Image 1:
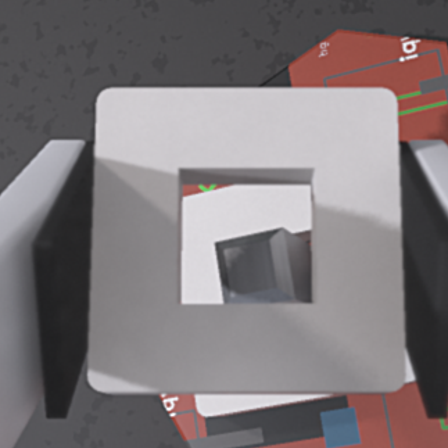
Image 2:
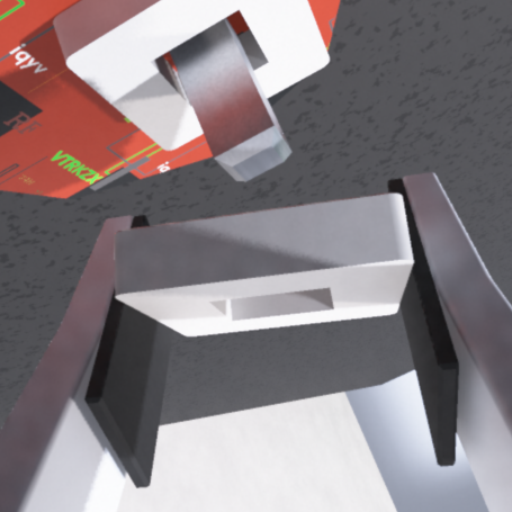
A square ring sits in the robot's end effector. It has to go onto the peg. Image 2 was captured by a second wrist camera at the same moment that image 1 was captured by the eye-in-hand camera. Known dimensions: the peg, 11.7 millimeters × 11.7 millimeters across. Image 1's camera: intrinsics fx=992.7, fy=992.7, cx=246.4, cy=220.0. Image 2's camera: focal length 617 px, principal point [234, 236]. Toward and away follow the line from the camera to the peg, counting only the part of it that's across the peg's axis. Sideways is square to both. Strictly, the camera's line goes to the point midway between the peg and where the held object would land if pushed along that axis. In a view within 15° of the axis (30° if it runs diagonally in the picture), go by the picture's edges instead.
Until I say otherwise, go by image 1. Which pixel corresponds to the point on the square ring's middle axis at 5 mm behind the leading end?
[246, 241]
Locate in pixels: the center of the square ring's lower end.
[246, 247]
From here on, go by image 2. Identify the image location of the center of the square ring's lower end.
[270, 250]
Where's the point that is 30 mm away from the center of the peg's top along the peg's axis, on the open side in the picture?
[327, 319]
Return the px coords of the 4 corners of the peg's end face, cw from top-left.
[231, 166], [271, 145], [283, 161], [246, 181]
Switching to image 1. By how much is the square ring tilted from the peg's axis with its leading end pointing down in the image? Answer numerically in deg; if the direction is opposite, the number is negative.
9
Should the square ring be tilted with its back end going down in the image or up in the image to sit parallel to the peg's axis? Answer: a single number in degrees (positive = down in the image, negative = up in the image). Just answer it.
9
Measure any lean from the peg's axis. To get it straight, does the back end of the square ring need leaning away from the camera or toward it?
Away from the camera
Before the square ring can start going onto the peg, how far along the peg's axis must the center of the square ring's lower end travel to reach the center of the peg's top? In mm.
15.4 mm
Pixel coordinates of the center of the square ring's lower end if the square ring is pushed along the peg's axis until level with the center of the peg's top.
[275, 262]
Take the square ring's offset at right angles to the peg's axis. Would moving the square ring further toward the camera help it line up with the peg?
No
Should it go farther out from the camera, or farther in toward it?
Farther out from the camera, 3.3 mm.
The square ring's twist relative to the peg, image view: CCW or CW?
CW
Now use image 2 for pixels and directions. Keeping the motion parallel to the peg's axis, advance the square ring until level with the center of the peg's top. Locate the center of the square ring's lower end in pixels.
[238, 175]
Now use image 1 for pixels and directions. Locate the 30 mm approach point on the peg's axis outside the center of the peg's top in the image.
[184, 238]
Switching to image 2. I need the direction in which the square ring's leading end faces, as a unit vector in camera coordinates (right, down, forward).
[-0.08, -0.95, 0.31]
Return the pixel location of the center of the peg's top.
[258, 164]
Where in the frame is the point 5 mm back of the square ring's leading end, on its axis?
[273, 279]
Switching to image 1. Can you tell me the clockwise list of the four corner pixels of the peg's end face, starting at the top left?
[223, 249], [269, 239], [277, 287], [230, 297]
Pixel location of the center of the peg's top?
[250, 268]
